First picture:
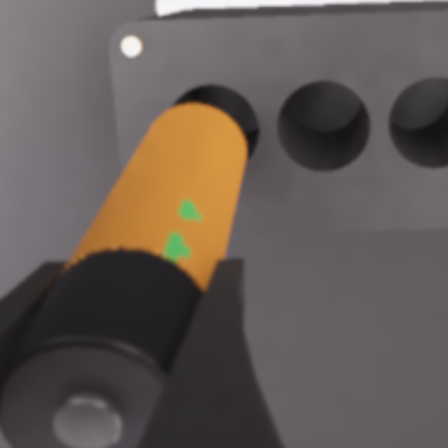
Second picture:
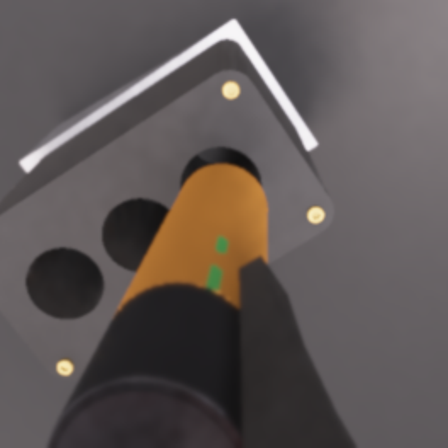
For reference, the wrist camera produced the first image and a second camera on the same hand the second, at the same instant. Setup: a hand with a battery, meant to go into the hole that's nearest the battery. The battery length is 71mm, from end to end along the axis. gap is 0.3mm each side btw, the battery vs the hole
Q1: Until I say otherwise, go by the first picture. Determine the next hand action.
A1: Tilt the battery's back end 9° up in the image, pivoting on its tip. Shift the battery 1.0 mm right and 0.8 mm up in the image. Then push it straight in.
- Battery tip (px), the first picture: (196, 150)
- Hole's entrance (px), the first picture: (212, 130)
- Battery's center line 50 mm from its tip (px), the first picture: (136, 301)
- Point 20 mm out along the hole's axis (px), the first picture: (195, 154)
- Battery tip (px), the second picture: (222, 208)
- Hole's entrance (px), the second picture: (220, 185)
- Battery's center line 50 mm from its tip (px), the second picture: (186, 349)
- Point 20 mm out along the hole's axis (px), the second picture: (220, 225)
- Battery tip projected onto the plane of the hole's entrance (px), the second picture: (222, 181)
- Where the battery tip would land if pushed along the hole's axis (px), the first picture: (208, 133)

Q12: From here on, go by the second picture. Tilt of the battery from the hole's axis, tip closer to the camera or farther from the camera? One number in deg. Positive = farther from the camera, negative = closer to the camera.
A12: 7

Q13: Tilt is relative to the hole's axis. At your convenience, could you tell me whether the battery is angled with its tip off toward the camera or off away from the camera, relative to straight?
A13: Away
